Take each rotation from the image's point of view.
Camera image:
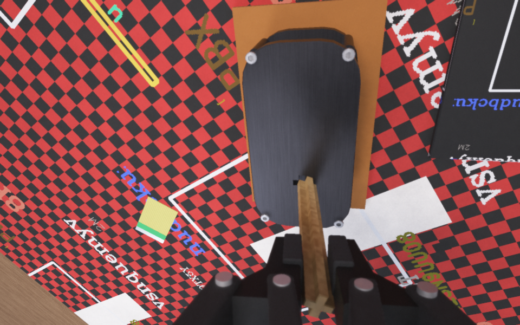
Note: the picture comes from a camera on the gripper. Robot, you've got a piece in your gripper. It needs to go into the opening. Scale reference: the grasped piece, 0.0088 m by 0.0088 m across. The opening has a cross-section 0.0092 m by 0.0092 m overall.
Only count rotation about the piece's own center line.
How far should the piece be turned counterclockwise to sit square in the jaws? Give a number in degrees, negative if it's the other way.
+18
